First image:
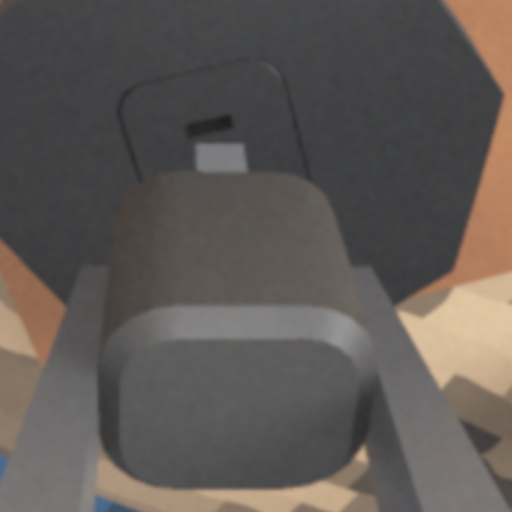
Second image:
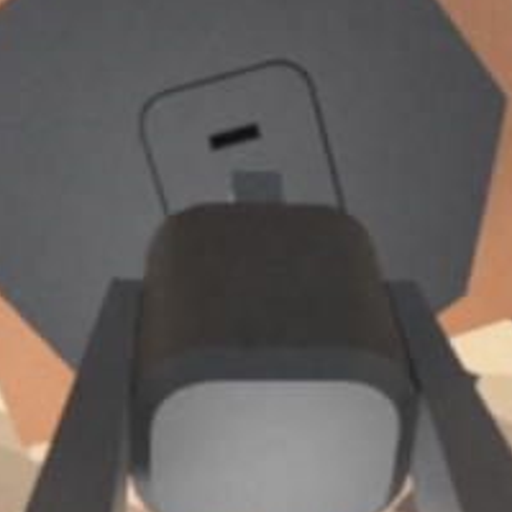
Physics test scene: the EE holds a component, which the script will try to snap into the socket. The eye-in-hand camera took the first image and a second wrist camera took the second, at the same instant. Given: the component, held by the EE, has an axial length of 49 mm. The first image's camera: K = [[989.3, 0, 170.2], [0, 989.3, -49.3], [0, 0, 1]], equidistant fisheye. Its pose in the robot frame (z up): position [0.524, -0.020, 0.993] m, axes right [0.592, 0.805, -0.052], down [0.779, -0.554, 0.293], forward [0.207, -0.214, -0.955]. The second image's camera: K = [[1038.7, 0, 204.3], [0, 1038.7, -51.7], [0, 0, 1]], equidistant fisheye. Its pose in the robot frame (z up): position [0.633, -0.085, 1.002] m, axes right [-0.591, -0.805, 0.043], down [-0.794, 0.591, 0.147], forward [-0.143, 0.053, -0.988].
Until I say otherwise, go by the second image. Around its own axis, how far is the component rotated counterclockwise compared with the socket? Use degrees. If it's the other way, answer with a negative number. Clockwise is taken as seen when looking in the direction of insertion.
-16.4

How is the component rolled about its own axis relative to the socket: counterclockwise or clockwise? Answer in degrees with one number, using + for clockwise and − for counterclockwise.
16.4

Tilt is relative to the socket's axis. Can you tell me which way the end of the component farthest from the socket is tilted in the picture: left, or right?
Left

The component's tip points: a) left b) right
b

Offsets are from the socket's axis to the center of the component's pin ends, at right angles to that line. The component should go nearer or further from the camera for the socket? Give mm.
Nearer, 1.8 mm.

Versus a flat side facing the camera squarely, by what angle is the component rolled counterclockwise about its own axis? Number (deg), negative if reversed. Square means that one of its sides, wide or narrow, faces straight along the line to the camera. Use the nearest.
-6.3

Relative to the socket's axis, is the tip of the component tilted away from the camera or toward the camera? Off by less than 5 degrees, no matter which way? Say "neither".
neither

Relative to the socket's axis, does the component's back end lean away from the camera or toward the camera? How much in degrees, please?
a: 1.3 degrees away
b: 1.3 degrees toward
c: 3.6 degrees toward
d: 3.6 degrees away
d
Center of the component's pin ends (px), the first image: (217, 189)
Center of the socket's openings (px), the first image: (219, 163)
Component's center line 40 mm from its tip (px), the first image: (233, 361)
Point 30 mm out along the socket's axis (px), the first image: (217, 282)
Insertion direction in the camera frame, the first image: [0.05, -0.29, 0.95]
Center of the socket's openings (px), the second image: (245, 177)
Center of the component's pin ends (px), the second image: (253, 217)
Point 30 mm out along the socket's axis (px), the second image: (266, 269)
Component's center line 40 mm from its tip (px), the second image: (268, 401)
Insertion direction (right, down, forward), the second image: [-0.04, -0.15, 0.99]
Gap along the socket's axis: 10.6 mm
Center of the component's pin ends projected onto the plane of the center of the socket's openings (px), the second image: (247, 188)
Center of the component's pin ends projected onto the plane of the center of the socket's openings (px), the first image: (218, 152)

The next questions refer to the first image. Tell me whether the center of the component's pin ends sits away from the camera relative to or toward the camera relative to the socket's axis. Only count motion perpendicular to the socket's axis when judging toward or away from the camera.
Toward

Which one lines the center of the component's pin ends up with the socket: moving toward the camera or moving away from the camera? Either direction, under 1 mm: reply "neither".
Away
